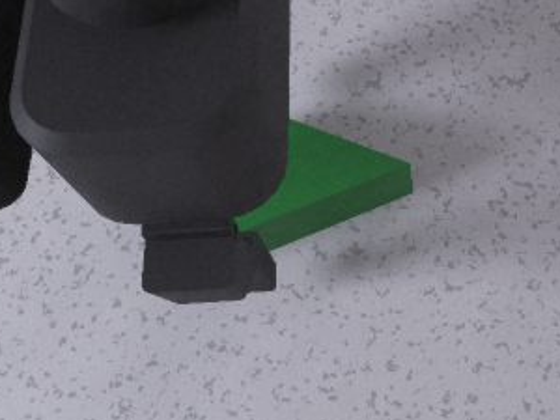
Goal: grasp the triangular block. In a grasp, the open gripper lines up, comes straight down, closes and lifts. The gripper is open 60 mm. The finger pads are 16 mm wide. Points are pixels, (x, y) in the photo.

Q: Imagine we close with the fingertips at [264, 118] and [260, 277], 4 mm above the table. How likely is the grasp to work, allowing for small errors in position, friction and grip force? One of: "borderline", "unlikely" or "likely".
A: likely
